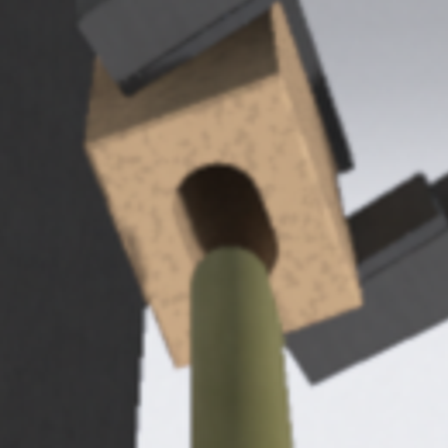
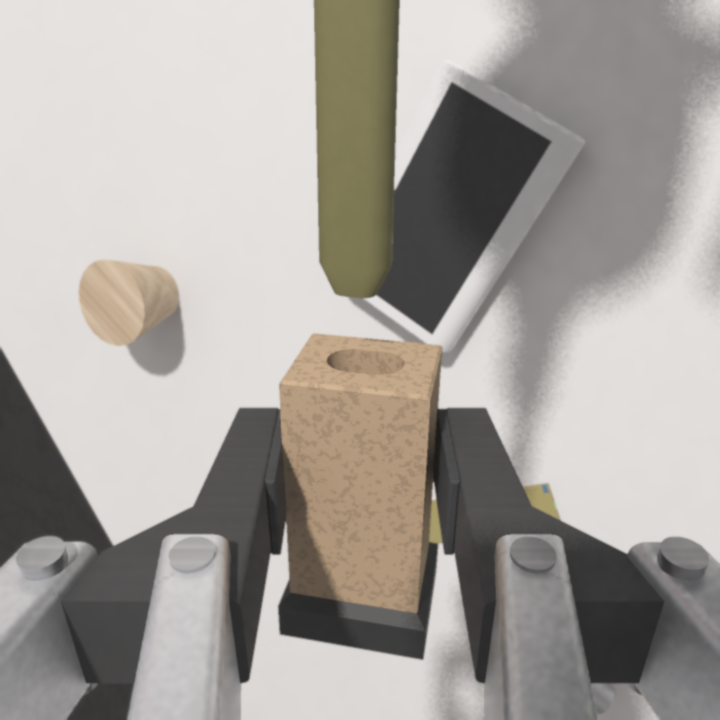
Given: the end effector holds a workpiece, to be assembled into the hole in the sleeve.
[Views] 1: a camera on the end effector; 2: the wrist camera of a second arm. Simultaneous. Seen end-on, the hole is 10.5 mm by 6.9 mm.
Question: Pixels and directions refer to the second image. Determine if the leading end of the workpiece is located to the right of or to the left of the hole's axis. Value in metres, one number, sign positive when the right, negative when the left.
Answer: -0.0014
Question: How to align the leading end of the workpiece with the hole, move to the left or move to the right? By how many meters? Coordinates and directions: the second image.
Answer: right, 0.0014 m
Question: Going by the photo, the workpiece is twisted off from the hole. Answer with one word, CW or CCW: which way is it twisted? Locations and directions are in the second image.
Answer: CW
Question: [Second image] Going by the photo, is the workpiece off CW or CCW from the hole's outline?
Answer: It's off 4° CW.
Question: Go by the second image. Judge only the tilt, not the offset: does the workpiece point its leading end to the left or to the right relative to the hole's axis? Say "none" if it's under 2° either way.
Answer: none
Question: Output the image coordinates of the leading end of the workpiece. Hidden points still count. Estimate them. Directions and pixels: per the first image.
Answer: [235, 289]
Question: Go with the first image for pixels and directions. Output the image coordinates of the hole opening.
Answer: [226, 228]
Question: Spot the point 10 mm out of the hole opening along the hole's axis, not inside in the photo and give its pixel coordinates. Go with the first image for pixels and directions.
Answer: [228, 273]
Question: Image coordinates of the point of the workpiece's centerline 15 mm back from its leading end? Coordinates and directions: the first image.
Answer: [239, 368]
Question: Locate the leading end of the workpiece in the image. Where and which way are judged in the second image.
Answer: [355, 292]
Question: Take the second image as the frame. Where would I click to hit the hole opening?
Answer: [365, 361]
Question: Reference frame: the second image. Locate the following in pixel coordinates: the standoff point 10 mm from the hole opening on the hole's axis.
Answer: [366, 291]
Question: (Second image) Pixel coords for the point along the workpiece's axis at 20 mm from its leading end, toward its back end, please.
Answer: [356, 129]
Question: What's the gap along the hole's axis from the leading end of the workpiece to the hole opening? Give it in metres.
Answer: 0.0097 m
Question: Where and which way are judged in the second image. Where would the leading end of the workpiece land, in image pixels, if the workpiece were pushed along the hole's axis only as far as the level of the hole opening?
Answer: [355, 360]
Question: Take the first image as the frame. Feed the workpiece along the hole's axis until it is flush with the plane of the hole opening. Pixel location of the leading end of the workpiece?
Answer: [233, 245]
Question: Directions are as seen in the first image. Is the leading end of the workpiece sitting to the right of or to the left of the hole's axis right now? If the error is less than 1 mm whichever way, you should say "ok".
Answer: ok
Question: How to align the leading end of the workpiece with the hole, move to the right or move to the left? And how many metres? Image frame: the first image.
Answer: left, 0.0005 m
